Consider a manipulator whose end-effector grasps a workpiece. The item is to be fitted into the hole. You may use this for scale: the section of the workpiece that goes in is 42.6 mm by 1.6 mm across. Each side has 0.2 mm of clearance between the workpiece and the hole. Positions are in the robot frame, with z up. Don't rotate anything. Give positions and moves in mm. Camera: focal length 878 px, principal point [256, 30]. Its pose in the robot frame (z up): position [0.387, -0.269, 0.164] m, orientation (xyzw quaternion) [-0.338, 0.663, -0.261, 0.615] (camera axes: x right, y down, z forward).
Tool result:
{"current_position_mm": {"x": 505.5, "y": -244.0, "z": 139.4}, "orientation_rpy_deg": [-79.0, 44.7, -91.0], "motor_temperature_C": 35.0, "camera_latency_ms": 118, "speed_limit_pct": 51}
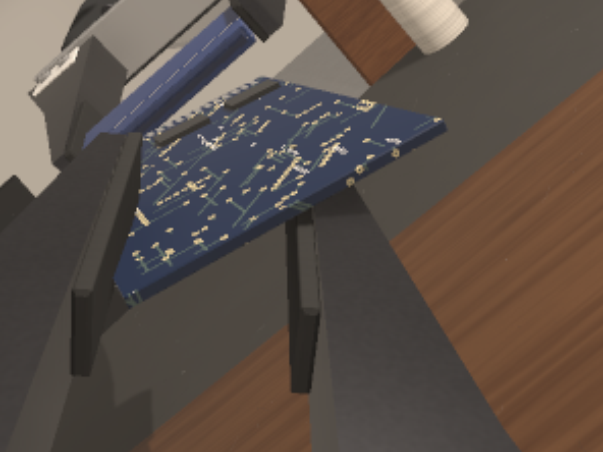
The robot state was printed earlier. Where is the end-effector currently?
{"x": 505.5, "y": -244.0, "z": 139.4}

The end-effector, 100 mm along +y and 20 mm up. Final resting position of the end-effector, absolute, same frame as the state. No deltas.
{"x": 505.5, "y": -144.0, "z": 159.4}
